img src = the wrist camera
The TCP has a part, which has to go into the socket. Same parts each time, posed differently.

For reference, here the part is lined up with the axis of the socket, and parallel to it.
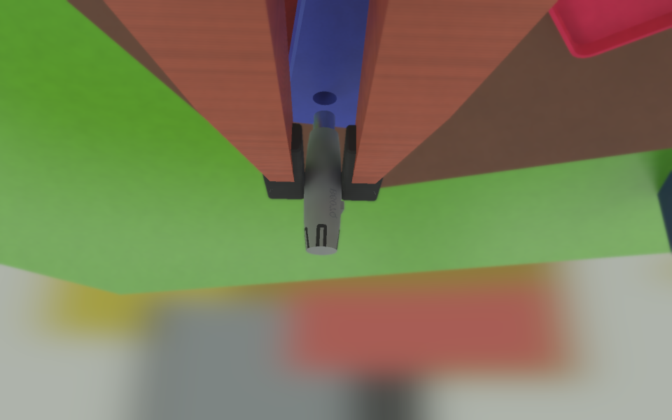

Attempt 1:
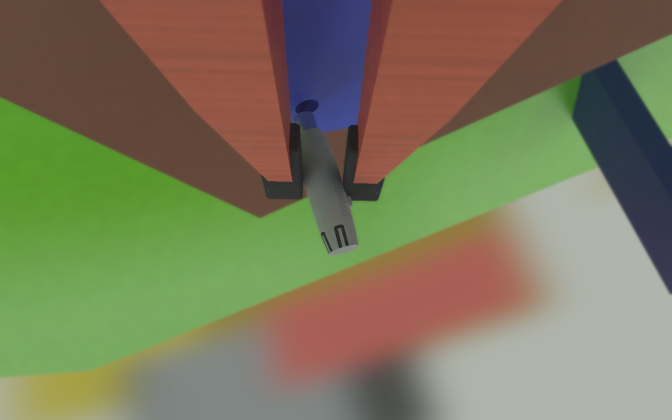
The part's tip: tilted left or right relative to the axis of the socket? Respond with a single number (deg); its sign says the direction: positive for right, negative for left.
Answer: 1.5
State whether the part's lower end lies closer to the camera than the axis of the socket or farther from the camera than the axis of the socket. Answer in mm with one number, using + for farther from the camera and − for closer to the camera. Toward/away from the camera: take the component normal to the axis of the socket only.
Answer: 0.0
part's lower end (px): (303, 116)

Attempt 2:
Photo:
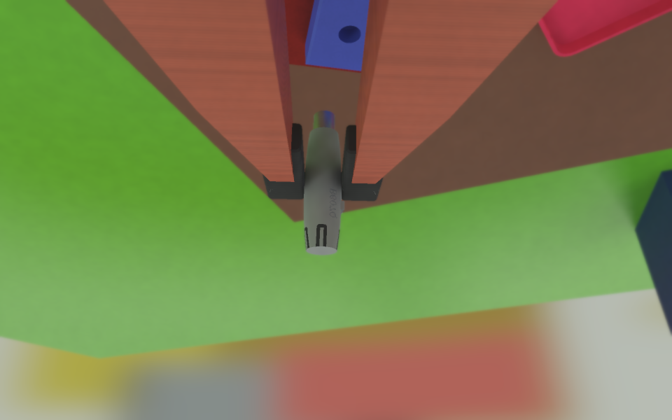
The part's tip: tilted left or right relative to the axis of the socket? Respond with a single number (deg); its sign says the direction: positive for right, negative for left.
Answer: 3.0
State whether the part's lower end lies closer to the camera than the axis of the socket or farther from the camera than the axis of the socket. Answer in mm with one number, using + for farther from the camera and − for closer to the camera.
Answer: 1.3
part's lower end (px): (324, 116)

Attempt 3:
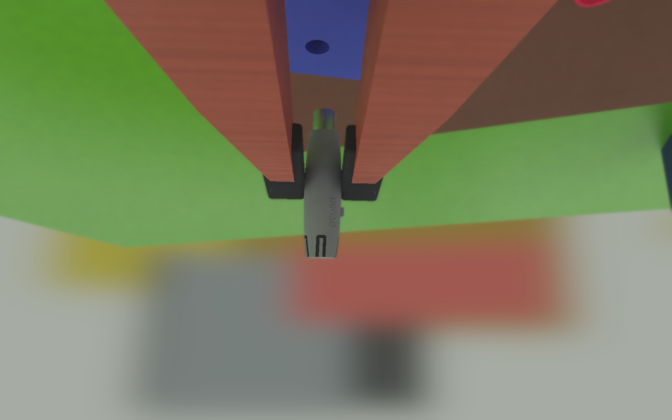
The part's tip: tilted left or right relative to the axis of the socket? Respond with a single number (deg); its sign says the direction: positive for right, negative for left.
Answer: 0.1
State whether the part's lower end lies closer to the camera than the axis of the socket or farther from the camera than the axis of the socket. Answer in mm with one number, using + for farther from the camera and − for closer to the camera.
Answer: -0.6
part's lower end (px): (324, 112)

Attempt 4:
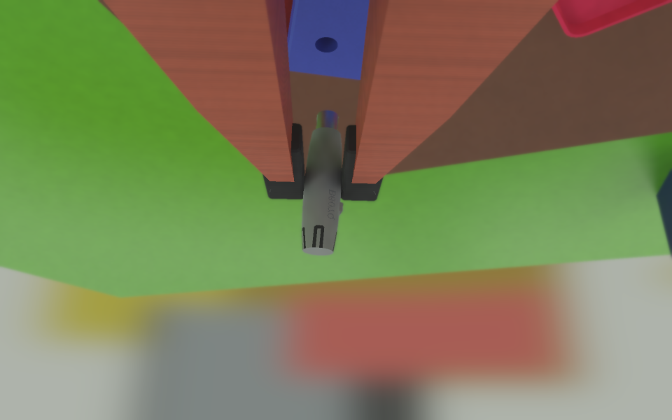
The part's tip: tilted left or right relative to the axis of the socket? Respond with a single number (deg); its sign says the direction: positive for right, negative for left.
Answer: 2.7
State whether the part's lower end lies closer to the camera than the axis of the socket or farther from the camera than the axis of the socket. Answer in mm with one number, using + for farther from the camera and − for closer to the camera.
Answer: -1.6
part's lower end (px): (327, 115)

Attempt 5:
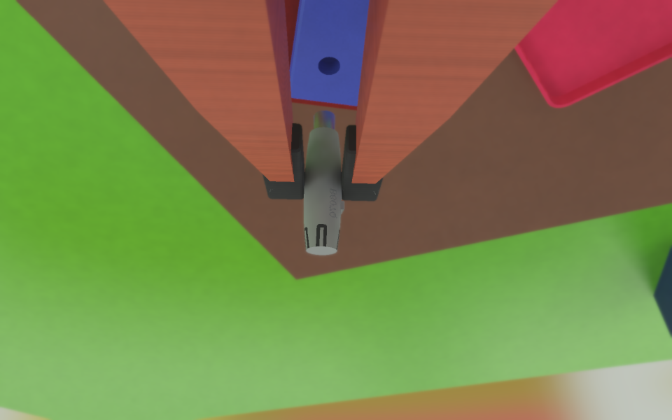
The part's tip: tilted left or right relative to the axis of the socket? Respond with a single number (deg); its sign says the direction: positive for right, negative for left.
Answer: 2.2
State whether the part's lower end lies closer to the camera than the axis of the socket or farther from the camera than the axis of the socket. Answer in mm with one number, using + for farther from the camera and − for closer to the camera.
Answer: -0.9
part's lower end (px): (324, 116)
